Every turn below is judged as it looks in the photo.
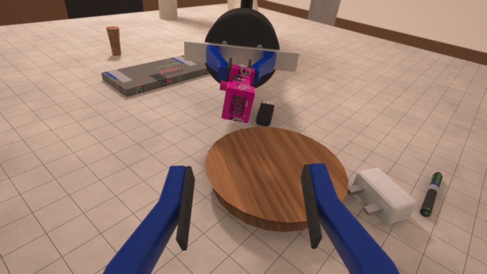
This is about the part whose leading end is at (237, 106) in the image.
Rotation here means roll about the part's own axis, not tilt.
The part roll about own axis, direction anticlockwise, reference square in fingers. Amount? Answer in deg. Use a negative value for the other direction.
-5.9
